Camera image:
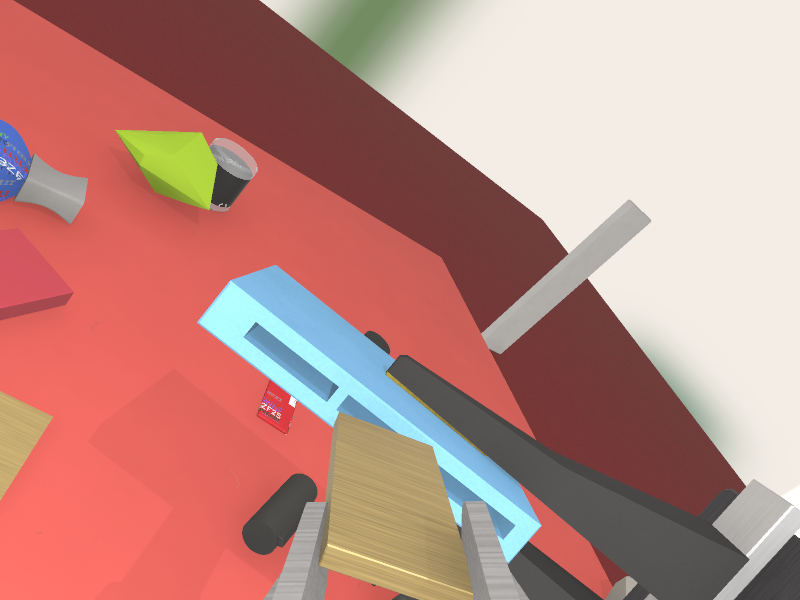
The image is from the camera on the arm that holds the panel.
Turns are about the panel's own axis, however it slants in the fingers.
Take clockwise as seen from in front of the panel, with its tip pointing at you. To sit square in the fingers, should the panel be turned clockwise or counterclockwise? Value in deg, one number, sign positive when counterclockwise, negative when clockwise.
-22.5
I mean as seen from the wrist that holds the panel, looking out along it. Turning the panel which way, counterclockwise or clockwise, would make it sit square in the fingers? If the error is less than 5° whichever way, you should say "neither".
Counterclockwise
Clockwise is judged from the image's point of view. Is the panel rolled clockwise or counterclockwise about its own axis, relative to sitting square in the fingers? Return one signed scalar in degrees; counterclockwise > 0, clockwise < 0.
-22.5
